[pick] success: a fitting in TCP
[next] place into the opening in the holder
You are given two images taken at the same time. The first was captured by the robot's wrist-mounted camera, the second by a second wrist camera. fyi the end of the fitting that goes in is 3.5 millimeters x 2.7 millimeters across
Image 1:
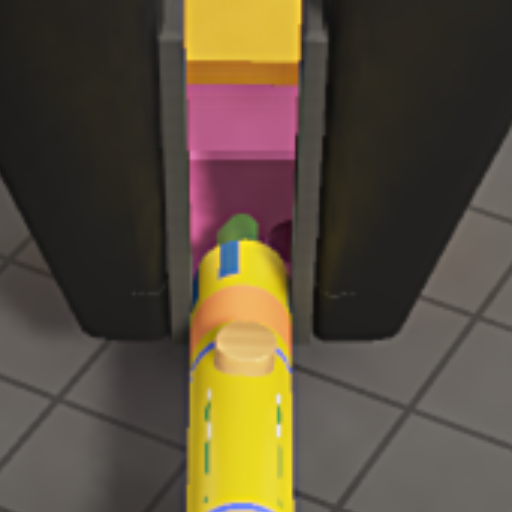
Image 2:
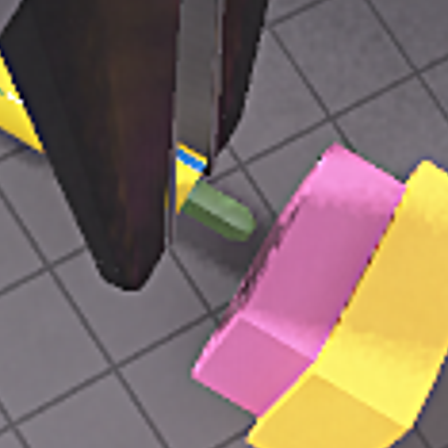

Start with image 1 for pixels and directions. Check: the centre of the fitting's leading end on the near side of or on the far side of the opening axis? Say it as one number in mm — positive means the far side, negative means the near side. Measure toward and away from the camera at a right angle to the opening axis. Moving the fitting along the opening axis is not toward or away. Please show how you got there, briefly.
Image 1: tip at (241, 225), opening at (293, 241)
Image 2: tip at (251, 232), opening at (243, 290)
Let g be the gap along the axis, d the offset away from image 1's camera, and s the offset to the right in image 1
s ≈ -3.8 mm
In image 1 it looks -1.2 mm out along the axis: 0.63 g + 0.78 d + 0.01 s = -1.2
In image 2 it looks 2.1 mm out along the axis: 1.0 g + 0.05 d - 0.03 s = 2.1
Solving: g = 2.1 mm, d = -3.2 mm
So: -3.2
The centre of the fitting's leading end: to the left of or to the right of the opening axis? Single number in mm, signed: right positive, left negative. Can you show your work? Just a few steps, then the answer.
Tip at (241, 225), opening at (293, 241)
Gap along the axis ≈ 2.1 mm
Pushed straight in, it lands at (241, 206)
Its miss has a component of 52.0 px left
Scale that way ≈ 13.76 px/mm
Offset = 52.0 / 13.76 = 3.8 mm
So: -3.8
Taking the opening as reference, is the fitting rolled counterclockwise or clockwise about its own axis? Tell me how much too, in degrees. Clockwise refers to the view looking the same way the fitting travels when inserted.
clockwise, 4 deg
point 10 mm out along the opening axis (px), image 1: (295, 333)
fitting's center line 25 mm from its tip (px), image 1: (240, 474)
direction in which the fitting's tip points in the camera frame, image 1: [0.01, -0.80, 0.61]
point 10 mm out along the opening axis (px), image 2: (150, 235)
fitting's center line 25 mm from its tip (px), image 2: (15, 90)
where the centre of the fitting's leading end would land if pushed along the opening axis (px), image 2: (271, 244)
